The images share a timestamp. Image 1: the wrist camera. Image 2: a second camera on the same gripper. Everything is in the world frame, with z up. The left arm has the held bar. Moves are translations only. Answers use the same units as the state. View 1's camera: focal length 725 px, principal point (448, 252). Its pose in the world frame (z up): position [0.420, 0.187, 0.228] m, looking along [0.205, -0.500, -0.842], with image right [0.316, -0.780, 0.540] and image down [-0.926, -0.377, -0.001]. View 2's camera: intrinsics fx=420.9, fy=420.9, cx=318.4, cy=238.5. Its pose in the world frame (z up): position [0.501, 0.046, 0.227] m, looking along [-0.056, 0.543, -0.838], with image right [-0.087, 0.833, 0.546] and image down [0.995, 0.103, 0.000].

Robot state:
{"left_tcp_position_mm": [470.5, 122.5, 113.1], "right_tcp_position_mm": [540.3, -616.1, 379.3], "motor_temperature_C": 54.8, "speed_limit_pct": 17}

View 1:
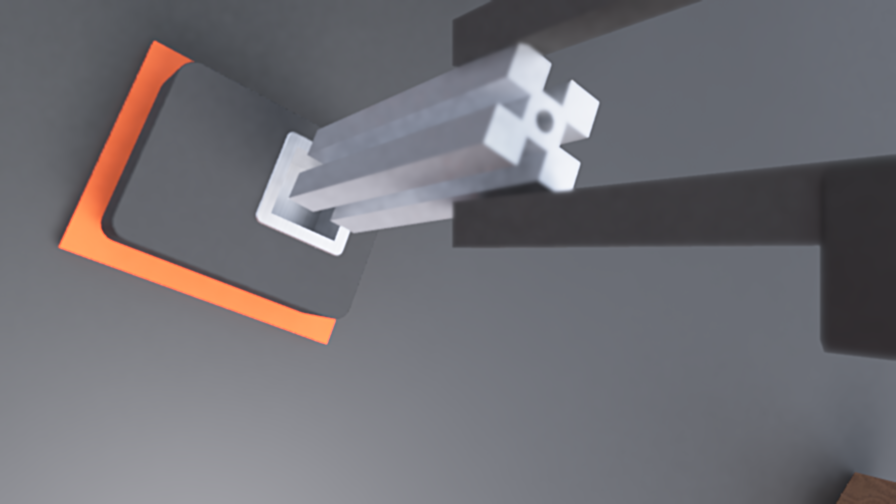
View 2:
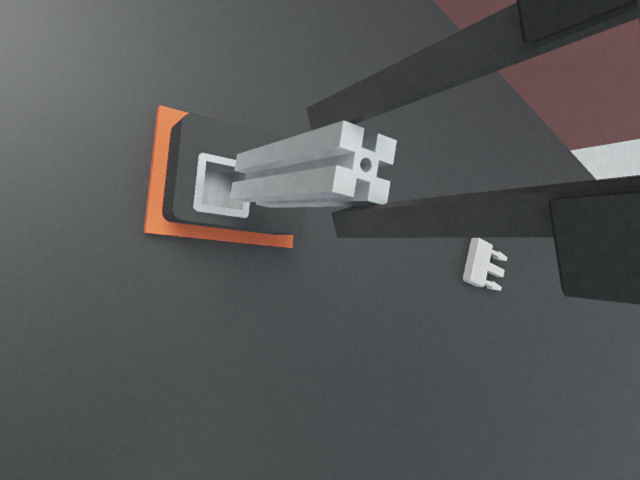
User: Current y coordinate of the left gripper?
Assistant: 122.5
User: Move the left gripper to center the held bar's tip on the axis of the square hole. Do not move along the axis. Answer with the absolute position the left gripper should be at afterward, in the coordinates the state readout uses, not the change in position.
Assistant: [470.8, 117.8, 113.1]
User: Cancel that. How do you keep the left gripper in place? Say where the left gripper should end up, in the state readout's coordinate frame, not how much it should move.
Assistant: [470.5, 122.5, 113.1]
